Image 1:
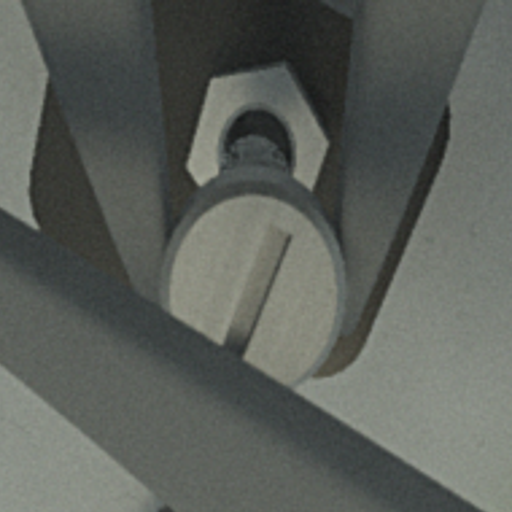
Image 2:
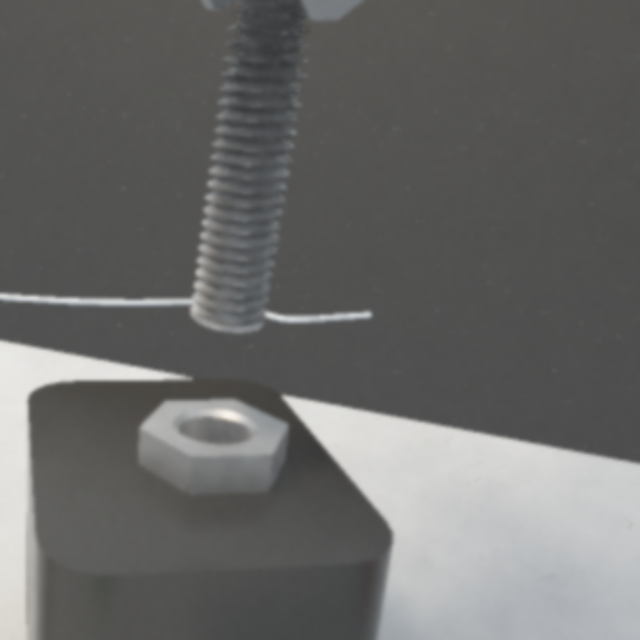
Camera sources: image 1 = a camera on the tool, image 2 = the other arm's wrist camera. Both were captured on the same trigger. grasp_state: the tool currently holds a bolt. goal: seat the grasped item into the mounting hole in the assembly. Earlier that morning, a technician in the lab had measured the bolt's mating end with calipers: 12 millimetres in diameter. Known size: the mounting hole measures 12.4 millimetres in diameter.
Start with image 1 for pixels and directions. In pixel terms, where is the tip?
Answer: [253, 180]
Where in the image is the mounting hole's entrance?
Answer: [256, 155]
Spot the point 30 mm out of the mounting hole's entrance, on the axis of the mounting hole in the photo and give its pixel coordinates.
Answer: [239, 193]
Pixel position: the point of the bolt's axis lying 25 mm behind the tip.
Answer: [253, 216]
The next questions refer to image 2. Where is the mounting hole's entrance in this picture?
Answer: [215, 426]
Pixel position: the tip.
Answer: [227, 319]
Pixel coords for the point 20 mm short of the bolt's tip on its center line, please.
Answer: [245, 194]
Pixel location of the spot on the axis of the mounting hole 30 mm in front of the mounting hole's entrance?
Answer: [229, 248]
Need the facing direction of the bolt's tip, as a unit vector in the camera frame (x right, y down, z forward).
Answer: [-0.10, 0.92, 0.37]
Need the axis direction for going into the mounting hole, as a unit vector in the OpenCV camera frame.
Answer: [-0.05, 0.95, 0.29]
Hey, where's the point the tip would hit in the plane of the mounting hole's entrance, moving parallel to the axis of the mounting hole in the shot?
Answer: [218, 429]
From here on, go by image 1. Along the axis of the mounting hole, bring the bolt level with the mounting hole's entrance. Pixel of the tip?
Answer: [263, 157]
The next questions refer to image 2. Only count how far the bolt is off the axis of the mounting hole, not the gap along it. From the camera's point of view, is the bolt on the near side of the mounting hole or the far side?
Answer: The near side.
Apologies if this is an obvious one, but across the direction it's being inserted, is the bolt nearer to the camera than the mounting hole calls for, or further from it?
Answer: nearer
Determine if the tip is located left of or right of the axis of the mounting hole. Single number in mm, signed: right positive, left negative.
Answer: 0.5
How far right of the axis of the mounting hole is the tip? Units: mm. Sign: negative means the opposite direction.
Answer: 0.5
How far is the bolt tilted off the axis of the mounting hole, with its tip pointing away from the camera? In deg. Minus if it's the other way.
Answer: 4
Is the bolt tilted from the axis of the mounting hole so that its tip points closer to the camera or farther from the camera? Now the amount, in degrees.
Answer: 4 degrees farther
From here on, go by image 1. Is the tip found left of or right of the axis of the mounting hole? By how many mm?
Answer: 1.2 mm right
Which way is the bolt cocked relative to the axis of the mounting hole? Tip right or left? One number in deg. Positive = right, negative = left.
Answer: -5
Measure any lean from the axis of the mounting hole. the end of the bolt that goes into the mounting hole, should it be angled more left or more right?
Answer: right
